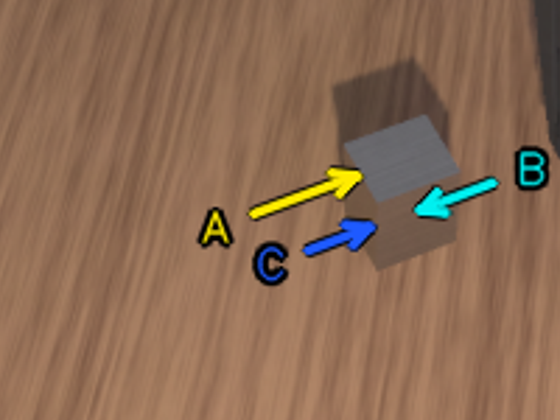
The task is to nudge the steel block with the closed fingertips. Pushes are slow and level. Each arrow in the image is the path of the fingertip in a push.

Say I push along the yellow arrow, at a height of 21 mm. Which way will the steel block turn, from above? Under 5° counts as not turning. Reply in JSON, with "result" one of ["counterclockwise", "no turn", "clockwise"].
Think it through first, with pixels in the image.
The push goes from (253, 213) to (356, 175).
In the image, it goes mostly right.
The center of mass is at (401, 193). Projected to the push's height, it's at (401, 187).
The push's line passes above the center of mass.
Pushing right, above the center of mass, turns it clockwise.
Answer: {"result": "clockwise"}
